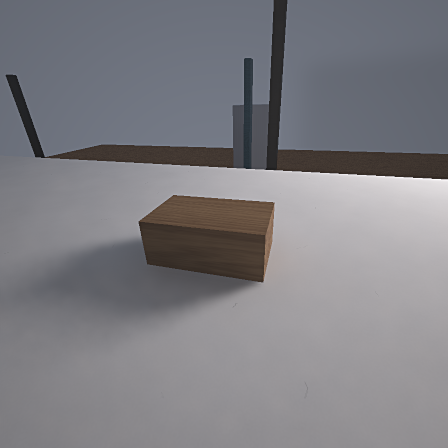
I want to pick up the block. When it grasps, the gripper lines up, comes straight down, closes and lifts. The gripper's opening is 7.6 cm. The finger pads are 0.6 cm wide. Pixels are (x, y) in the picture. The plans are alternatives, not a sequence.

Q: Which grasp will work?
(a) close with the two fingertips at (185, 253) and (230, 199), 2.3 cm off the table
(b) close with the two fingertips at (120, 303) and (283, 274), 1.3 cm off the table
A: (a)
